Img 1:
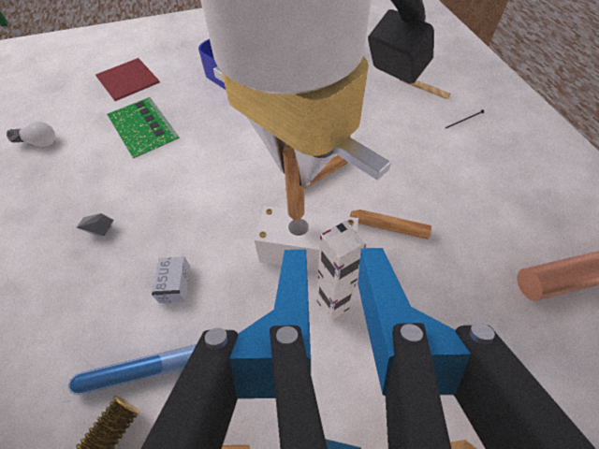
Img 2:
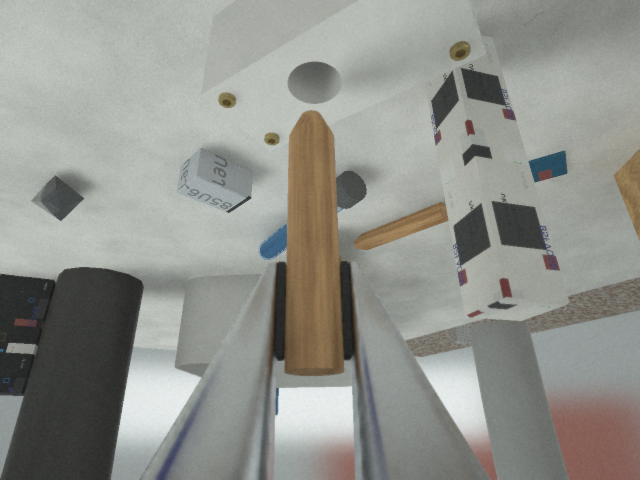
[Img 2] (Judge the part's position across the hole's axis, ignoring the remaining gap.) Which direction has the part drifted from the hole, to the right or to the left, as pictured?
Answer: It has drifted to the left.

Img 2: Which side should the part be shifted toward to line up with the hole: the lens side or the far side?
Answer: the lens side

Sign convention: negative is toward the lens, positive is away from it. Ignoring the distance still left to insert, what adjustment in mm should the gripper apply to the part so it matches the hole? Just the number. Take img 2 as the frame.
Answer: -0.8
